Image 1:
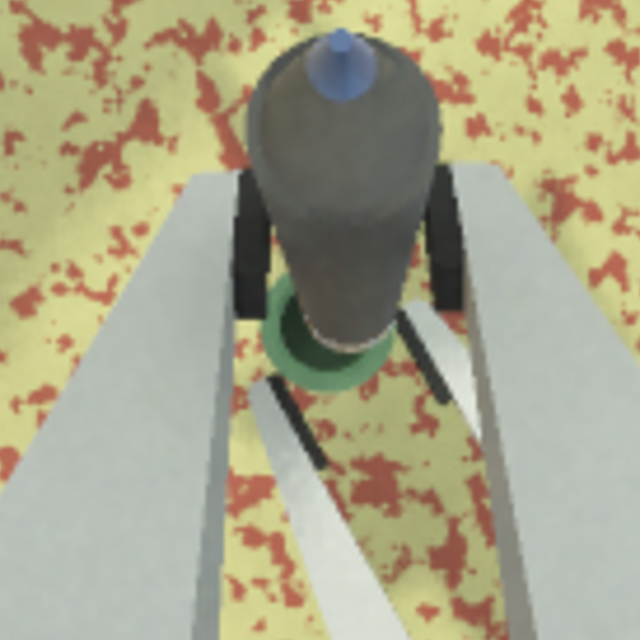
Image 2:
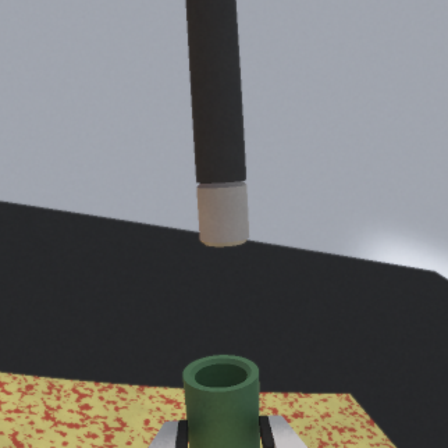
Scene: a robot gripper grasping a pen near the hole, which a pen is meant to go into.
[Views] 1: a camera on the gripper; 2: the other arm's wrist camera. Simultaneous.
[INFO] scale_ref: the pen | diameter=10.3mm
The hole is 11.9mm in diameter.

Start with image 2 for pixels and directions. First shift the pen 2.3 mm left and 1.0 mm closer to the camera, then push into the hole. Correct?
No. Tilt the pen's back end 5° closer to the camera, pivoting on its leading end. Then make that move, and push it straight in.
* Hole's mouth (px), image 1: [327, 325]
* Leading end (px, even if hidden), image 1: [350, 306]
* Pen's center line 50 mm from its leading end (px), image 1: [348, 255]
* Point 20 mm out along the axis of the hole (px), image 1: [333, 324]
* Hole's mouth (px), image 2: [220, 372]
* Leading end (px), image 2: [224, 242]
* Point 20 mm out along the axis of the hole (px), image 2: [216, 288]
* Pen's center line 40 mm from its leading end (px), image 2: [213, 48]
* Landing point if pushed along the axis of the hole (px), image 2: [230, 369]
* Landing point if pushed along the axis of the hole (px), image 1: [340, 310]
